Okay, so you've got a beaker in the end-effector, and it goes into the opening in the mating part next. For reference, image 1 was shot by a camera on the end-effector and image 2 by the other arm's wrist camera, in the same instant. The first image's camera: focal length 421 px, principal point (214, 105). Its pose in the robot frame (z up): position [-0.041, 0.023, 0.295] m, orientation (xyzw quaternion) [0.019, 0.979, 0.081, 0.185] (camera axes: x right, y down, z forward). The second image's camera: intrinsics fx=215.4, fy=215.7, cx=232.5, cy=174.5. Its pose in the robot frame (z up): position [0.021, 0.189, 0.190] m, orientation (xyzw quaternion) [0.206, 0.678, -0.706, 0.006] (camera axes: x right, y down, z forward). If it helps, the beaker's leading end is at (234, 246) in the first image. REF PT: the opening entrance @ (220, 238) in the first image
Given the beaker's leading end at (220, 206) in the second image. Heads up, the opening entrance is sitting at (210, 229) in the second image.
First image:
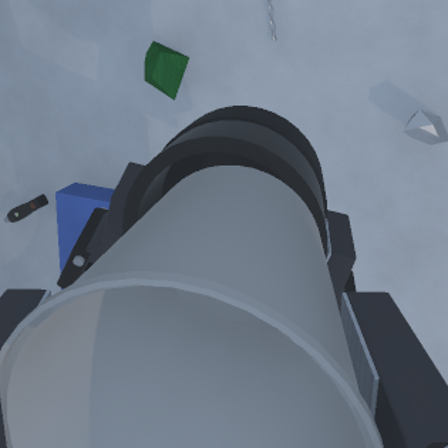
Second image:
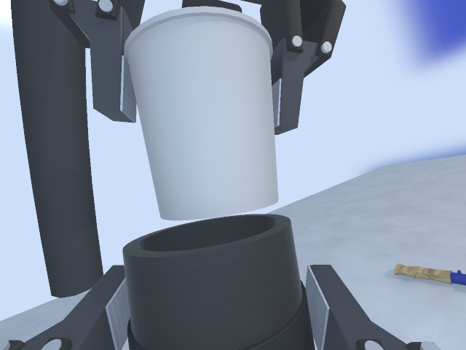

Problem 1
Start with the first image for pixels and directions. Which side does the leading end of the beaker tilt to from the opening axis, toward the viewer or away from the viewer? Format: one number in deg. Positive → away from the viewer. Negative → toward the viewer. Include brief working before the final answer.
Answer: Leading end at (234, 246)
50 mm back along its center line: (197, 372)
If it were straight, that would be at (196, 363)
The difference has a component of 8.0 px away from the viewer
At about 4.17 px/mm, that's 8.0 / 4.17 = 1.9 mm
Its back end leans asin(1.9 / 50) = 2° that way, so its leading end points toward the viewer
Final answer: -2
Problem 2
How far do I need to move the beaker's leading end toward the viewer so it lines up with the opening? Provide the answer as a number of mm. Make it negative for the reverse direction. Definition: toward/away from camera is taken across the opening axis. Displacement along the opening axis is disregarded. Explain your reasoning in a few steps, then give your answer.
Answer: The first image: leading end at (234, 246), opening at (220, 238)
The second image: leading end at (220, 206), opening at (210, 229)
Let g be the gap along the axis, d the offset away from the first image's camera, and s the offset to the right in the first image
s ≈ 5.3 mm
In the first image it looks 0.4 mm out along the axis: 0.48 g + 0.88 d - 0.03 s = 0.4
In the second image it looks 9.3 mm out along the axis: 0.98 g - 0.17 d - 0.04 s = 9.3
Solving: g = 9.0 mm, d = -4.3 mm
Final answer: -4.3
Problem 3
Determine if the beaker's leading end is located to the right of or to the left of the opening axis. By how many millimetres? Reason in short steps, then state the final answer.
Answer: Leading end at (234, 246), opening at (220, 238)
Gap along the axis ≈ 9.0 mm
Pushed straight in, it lands at (238, 233)
Its miss has a component of 15.6 px to the right
Scale that way ≈ 2.96 px/mm
Offset = 15.6 / 2.96 = 5.3 mm
Final answer: right, 5.3 mm
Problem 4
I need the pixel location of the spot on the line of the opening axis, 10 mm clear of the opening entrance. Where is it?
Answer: (214, 252)
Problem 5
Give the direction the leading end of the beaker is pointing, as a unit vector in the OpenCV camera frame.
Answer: [0.19, -0.19, 0.96]
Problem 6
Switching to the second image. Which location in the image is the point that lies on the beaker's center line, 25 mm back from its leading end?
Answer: (213, 154)
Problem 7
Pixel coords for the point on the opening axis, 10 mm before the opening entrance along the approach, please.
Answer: (207, 207)
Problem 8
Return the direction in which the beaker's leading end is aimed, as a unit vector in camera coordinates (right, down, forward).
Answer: [0.13, 0.99, -0.01]
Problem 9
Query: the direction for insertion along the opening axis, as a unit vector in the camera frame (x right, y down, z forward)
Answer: [0.15, 0.99, -0.05]
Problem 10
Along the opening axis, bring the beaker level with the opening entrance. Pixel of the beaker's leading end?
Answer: (223, 225)
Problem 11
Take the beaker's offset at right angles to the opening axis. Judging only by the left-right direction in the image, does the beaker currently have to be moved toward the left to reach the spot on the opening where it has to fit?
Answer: Yes
